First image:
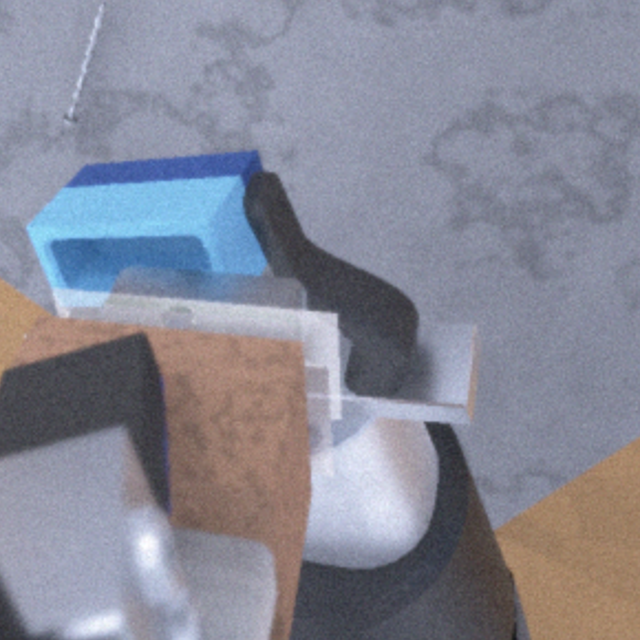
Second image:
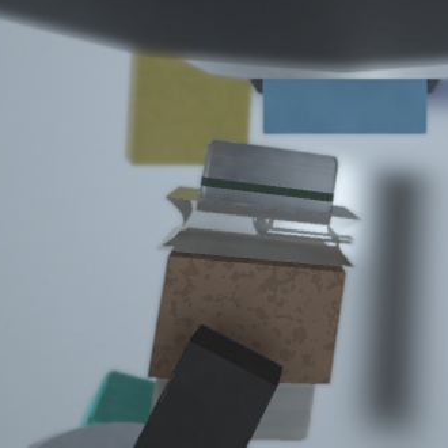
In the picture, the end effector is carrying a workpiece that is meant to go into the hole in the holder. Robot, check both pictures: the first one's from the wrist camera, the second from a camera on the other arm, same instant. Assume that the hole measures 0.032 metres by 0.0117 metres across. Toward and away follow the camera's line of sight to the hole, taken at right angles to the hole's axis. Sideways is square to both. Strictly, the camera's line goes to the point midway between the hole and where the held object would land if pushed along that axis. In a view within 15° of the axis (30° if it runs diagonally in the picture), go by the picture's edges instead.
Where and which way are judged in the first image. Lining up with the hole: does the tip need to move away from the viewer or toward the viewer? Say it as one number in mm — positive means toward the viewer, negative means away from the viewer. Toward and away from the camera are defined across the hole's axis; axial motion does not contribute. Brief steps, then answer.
The first image: tip at [213, 297], hole at [127, 267]
The second image: tip at [275, 147], hole at [344, 133]
Let g be the gap along the axis, d the offset away from the first image's camera, and s the offset to the right in the first image
s ≈ 14.6 mm
In the first image it looks -4.7 mm out along the axis: 0.72 g + 0.69 d - 0.04 s = -4.7
In the second image it looks 3.4 mm out along the axis: 1.0 g = 3.4
Solving: g = 3.4 mm, d = -9.5 mm
Answer: -9.5

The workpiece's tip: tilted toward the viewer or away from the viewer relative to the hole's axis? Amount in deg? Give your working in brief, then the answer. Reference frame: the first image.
Tip at [213, 297]
20 mm back along its center line: [183, 383]
If it were straight, that would be at [163, 379]
The difference has a component of 6.8 px toward the viewer
At about 4.41 px/mm, that's 6.8 / 4.41 = 1.5 mm
Its tail end leans asin(1.5 / 20) = 4° that way, so its tip points away from the viewer
Answer: 4 deg away

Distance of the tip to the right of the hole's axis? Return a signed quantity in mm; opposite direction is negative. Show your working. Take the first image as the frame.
Tip at [213, 297], hole at [127, 267]
Gap along the axis ≈ 3.4 mm
Pushed straight in, it lands at [220, 284]
Its miss has a component of 86.0 px to the right
Scale that way ≈ 5.88 px/mm
Offset = 86.0 / 5.88 = 14.6 mm
Answer: 14.6

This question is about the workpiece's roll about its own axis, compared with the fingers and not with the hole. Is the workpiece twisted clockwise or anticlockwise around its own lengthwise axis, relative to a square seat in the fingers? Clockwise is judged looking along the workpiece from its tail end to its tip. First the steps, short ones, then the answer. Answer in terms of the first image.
Across its tip, its midline runs from [128, 289] to [303, 304]
Square in the fingers, that would run from [132, 304] to [300, 289]
So it's rolled about 12° clockwise
Answer: clockwise

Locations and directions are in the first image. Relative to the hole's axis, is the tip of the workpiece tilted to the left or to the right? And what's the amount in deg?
8 deg left

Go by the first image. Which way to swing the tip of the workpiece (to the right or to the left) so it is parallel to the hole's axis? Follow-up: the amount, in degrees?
8 deg right

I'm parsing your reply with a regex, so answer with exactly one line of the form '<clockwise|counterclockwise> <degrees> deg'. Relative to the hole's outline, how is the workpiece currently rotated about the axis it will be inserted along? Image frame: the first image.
clockwise 12 deg

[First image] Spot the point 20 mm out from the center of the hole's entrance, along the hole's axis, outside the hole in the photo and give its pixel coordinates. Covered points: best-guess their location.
[73, 341]

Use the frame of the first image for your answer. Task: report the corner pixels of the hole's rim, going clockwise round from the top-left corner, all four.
[44, 242], [198, 237], [218, 295], [66, 294]

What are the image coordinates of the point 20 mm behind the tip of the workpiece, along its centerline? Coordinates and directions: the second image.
[262, 229]

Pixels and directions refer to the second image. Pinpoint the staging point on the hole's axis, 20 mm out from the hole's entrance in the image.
[344, 213]

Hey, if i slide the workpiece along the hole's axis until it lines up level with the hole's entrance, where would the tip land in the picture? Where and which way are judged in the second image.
[275, 134]

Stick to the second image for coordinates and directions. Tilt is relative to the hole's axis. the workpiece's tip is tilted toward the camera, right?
no
